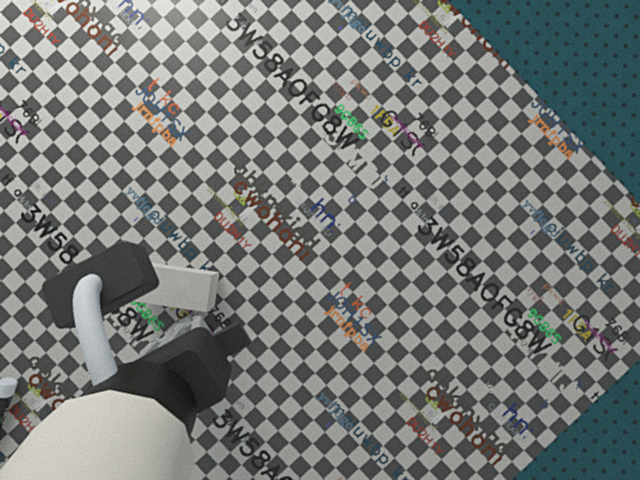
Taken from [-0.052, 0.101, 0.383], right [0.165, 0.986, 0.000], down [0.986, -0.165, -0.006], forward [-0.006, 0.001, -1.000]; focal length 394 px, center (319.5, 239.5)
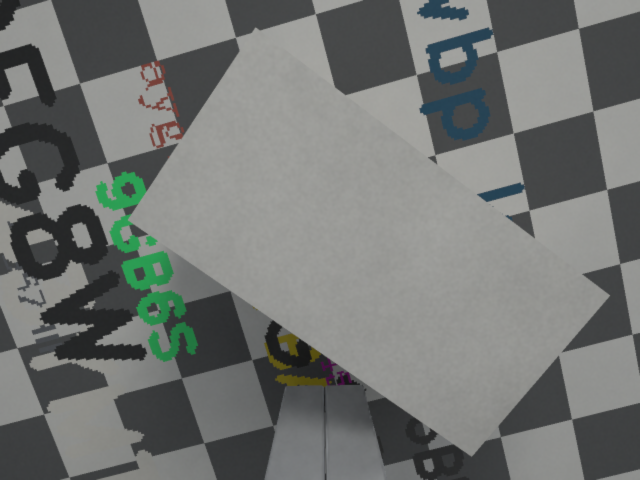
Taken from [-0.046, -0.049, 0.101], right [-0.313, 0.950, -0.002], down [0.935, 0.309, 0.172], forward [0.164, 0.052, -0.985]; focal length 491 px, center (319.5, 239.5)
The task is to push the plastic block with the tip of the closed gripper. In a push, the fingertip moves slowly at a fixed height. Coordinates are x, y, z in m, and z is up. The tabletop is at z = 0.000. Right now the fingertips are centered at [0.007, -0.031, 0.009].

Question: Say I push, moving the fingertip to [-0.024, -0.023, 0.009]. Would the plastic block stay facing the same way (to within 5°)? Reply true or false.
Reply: false

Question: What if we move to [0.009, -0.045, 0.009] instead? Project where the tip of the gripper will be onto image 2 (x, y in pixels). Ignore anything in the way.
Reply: [257, 423]
